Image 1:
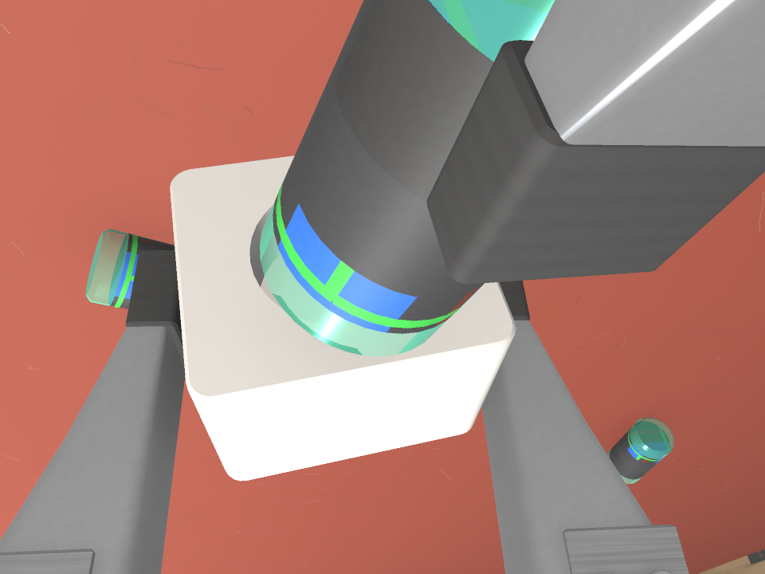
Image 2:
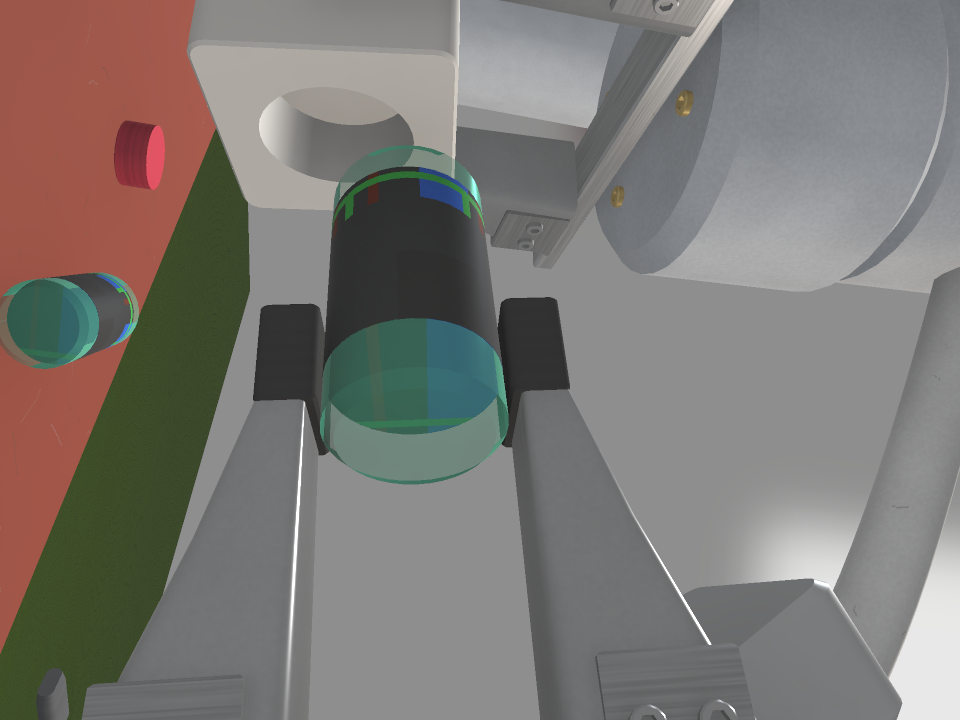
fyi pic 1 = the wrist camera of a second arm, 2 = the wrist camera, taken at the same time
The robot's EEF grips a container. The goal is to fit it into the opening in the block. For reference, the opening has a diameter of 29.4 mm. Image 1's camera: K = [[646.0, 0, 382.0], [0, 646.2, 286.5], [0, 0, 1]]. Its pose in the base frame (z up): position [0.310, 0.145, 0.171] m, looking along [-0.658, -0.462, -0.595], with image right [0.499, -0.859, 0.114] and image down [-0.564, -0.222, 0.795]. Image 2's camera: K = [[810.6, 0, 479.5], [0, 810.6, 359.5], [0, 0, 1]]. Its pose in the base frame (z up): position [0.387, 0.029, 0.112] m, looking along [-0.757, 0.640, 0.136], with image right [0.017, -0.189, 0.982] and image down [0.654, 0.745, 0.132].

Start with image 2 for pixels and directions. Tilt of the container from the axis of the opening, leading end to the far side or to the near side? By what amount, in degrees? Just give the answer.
Far side, 20°
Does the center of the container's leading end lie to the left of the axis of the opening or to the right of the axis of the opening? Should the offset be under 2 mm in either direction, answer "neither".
Right
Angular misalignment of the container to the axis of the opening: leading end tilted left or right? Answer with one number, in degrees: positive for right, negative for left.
-2
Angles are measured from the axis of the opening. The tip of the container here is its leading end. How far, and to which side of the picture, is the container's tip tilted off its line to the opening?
2° to the left
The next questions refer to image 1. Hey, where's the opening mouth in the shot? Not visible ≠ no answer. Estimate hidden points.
[339, 248]
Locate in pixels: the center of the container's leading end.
[353, 272]
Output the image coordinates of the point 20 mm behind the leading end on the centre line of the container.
[417, 179]
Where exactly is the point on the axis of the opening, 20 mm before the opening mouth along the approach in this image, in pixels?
[339, 162]
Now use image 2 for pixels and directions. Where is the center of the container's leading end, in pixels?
[407, 201]
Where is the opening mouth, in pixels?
[337, 138]
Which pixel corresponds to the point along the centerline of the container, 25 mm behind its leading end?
[410, 293]
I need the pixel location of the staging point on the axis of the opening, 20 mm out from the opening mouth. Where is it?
[329, 229]
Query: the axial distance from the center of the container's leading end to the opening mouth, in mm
12.9 mm
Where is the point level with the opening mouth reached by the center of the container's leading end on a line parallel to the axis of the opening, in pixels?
[410, 144]
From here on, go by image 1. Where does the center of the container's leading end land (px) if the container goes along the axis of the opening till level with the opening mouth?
[352, 320]
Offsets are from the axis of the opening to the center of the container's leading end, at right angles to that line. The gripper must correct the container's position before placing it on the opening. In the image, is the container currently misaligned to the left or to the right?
To the right
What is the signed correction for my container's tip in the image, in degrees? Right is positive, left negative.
20°
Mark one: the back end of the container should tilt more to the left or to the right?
left
